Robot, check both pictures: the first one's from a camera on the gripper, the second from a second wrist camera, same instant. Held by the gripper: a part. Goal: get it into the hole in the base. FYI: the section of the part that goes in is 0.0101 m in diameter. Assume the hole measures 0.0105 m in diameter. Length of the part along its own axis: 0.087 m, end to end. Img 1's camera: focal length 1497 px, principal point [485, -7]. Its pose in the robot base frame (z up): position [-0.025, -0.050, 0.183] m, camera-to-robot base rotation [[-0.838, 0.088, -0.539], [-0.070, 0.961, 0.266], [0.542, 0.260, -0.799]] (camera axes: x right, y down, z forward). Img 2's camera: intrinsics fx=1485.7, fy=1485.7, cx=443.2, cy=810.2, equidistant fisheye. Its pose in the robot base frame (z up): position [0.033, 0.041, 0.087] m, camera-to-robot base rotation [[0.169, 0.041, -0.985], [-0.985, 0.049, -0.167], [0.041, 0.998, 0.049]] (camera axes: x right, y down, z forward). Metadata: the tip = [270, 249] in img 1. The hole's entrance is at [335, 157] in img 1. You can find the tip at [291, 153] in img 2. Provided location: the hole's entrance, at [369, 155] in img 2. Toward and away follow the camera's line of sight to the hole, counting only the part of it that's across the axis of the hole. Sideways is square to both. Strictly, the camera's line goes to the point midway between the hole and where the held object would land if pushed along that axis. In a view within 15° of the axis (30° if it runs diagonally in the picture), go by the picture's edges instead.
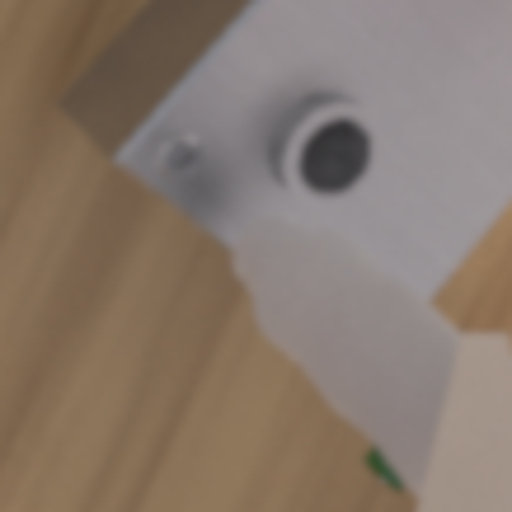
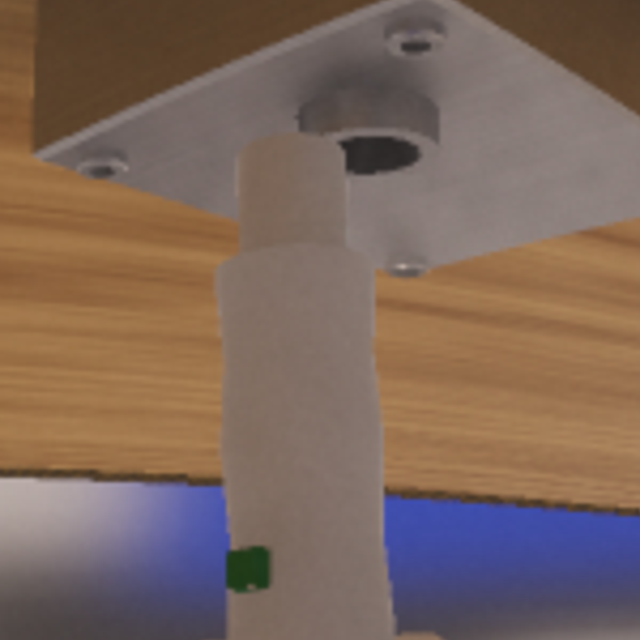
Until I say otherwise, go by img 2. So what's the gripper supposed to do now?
Shift the part 7.6 mm right and 11.7 mm away from the camera. Then slide it straight in.

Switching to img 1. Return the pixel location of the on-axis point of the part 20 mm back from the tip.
[344, 319]

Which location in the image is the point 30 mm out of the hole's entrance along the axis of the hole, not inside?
[461, 251]

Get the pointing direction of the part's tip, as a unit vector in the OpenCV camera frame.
[-0.53, -0.25, 0.81]

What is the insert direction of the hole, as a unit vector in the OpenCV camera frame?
[-0.54, -0.26, 0.80]

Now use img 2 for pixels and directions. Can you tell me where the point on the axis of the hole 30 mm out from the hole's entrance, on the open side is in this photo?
[379, 438]

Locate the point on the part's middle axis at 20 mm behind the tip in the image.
[298, 354]

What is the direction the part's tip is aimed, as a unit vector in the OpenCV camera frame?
[-0.06, -1.00, -0.04]

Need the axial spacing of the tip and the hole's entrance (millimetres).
4.4 mm

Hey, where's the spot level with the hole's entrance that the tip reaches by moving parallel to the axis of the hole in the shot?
[290, 112]

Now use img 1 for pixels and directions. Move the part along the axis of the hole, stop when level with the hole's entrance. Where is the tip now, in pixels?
[255, 235]

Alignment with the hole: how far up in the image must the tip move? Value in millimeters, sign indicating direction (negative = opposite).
13.8

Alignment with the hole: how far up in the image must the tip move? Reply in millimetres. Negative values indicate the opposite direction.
13.8
